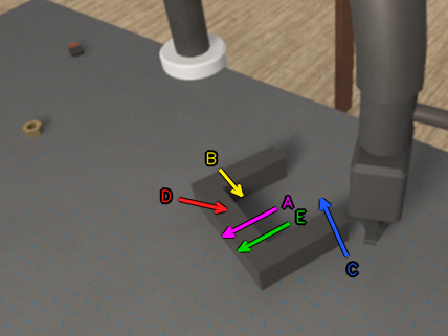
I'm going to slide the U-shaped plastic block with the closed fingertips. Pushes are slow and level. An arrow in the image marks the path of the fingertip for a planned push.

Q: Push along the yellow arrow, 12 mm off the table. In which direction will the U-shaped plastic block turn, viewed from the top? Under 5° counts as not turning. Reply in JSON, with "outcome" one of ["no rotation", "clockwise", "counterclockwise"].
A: {"outcome": "no rotation"}
